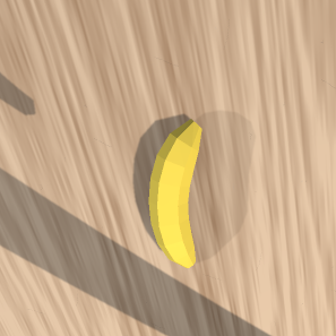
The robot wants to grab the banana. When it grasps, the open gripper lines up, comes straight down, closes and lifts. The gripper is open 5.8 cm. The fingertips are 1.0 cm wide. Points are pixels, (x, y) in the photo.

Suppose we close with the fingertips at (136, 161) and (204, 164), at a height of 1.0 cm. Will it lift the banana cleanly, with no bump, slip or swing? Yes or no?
Yes
